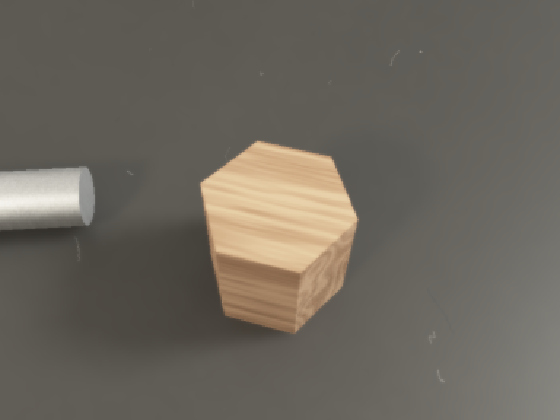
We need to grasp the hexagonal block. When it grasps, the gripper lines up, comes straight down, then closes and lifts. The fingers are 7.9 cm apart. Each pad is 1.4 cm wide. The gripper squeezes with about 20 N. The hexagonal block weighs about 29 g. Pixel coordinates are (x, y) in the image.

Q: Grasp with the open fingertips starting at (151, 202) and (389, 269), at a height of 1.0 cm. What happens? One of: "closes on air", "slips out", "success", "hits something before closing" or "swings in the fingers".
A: success
